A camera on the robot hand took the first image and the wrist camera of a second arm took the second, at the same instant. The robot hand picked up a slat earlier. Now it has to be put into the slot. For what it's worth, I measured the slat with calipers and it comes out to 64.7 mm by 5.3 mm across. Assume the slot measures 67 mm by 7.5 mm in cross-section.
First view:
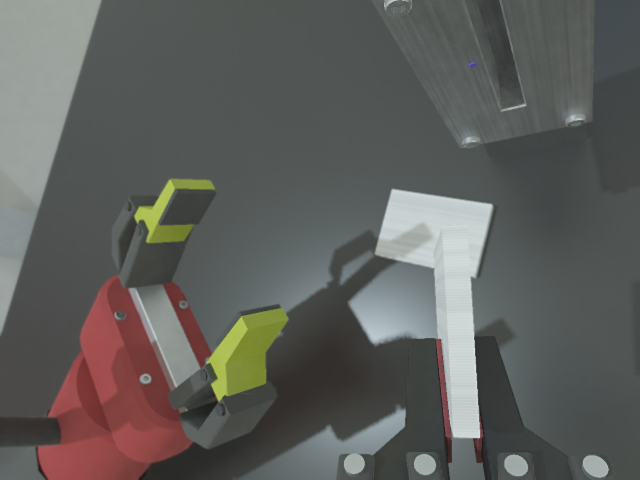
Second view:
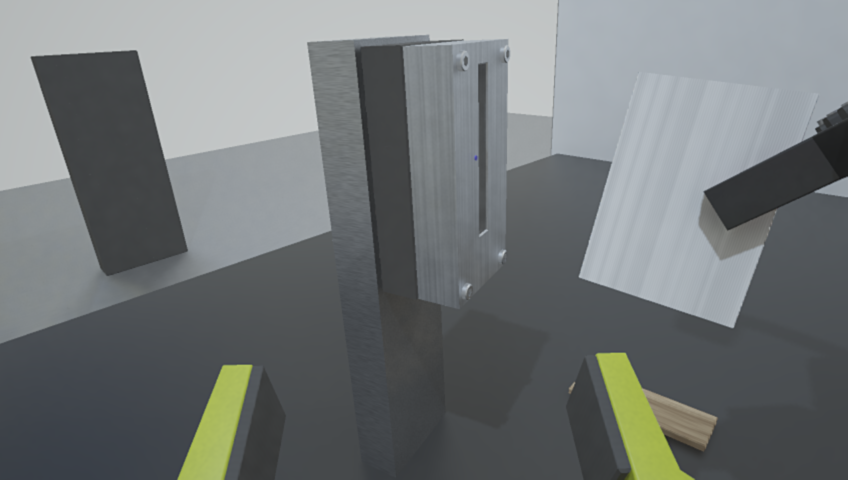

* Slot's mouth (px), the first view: (498, 57)
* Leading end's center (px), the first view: (446, 240)
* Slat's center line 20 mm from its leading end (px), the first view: (450, 313)
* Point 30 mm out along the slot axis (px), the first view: (509, 154)
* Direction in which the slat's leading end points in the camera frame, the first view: [-0.03, -0.99, 0.12]
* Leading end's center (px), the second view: (609, 179)
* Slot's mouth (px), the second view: (483, 153)
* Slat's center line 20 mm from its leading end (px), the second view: (677, 194)
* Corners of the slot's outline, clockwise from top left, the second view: (478, 65), (487, 63), (487, 229), (479, 235)
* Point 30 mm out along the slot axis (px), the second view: (558, 160)
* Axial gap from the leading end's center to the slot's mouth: 51.9 mm
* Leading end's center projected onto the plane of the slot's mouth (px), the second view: (461, 165)
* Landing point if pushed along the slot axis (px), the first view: (433, 75)
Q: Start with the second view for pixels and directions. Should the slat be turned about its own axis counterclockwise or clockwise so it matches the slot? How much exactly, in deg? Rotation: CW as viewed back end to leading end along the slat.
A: 16.2 degrees counterclockwise
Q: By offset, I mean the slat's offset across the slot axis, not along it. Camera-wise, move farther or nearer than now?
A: Farther
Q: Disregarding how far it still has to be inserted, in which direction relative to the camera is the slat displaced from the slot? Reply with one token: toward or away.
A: toward
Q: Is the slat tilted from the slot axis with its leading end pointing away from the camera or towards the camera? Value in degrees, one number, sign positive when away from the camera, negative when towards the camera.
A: +0.9
